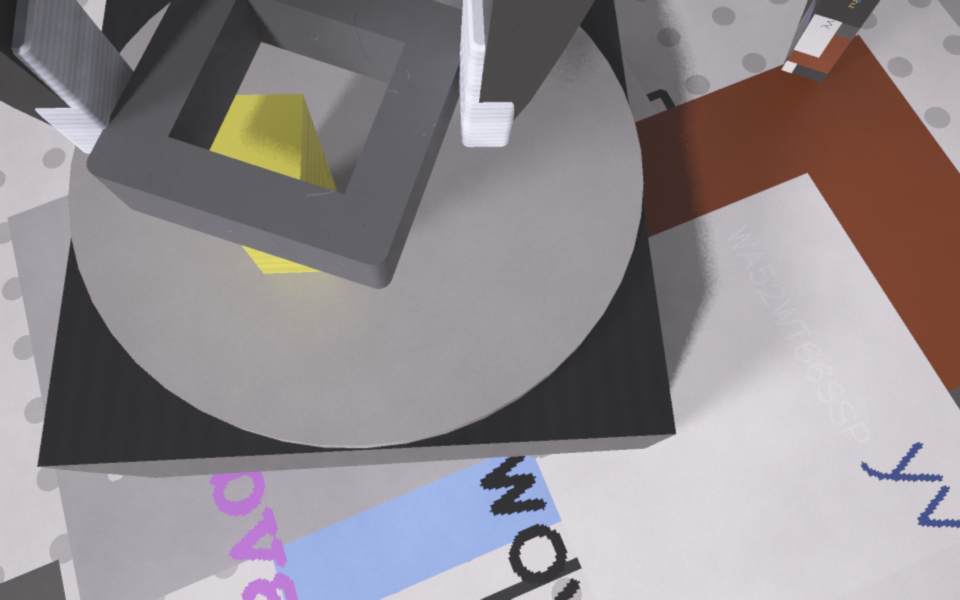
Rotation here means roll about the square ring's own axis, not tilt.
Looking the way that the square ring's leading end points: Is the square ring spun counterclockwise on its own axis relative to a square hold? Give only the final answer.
no
